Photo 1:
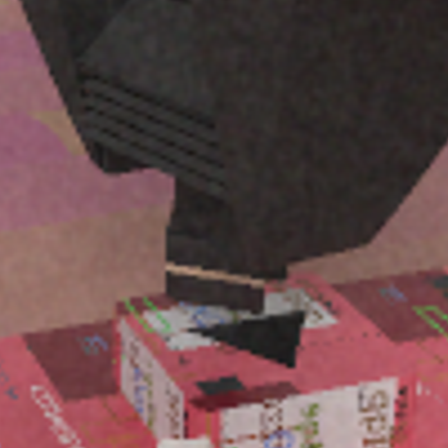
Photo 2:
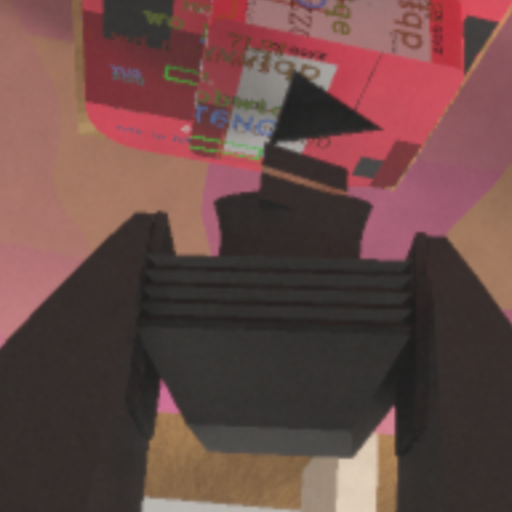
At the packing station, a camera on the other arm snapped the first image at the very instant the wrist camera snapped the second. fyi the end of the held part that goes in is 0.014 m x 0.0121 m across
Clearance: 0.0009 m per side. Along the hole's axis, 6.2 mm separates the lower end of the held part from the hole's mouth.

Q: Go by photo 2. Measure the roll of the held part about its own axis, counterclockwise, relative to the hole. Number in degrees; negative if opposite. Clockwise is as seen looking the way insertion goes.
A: 17
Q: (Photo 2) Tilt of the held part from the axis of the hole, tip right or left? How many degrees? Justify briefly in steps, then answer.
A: Tip at x=295, y=167
30 mm back along its center line: x=281, y=353
If it were straight, that would be at x=281, y=353
The difference has a component of 0.2 px left
At about 7.35 px/mm, that's 0.2 / 7.35 = 0.0 mm
Its rear end leans asin(0.0 / 30) = 0° that way
Answer: 0 degrees
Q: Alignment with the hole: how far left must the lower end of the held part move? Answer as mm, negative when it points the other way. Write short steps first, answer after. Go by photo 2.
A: Tip at x=295, y=167, hole at x=315, y=116
Gap along the axis ≈ 6.2 mm
Pushed straight in, it lands at x=298, y=133
Its miss has a component of 15.7 px left
Scale that way ≈ 6.56 px/mm
Offset = 15.7 / 6.56 = 2.4 mm
Answer: -2.4
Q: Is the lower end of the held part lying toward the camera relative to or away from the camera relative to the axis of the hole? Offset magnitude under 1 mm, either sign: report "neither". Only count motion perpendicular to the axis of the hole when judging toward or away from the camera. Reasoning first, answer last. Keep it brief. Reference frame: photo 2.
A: Photo 2: tip at x=295, y=167, hole at x=315, y=116
Photo 1: tip at x=224, y=296, hole at x=261, y=335
Let g be the gap along the axis, d the offset away from photo 2's camera, and s the offset to the right in photo 2
s ≈ -2.4 mm
In photo 2 it looks 7.7 mm out along the axis: 0.8 g + 0.6 d + 0.01 s = 7.7
In photo 1 it looks 5.2 mm out along the axis: 0.89 g - 0.26 d - 0.37 s = 5.2
Solving: g = 6.2 mm, d = 4.6 mm
Answer: away
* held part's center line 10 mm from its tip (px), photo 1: x=226, y=228
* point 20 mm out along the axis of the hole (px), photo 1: x=266, y=202
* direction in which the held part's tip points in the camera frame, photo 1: [-0.10, 0.88, 0.46]
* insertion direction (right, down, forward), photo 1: [-0.10, 0.88, 0.46]
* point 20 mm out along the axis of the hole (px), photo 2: x=307, y=233
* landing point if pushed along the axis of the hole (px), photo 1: x=224, y=336
